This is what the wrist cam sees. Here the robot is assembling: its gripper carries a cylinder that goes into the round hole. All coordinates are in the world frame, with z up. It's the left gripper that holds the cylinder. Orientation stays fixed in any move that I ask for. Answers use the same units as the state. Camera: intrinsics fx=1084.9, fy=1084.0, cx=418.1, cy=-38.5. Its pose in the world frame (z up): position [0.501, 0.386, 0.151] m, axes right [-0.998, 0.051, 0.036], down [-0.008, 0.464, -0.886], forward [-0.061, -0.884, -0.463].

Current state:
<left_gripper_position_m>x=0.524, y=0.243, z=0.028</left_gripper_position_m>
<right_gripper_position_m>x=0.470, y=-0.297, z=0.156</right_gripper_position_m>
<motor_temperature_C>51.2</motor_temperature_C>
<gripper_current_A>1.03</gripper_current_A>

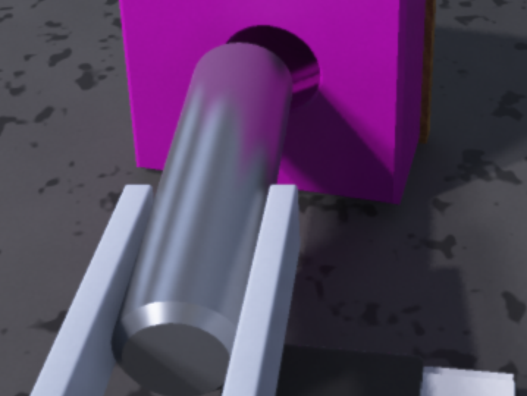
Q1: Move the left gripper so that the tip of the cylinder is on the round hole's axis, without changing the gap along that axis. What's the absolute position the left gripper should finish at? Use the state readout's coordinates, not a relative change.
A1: x=0.519, y=0.244, z=0.029
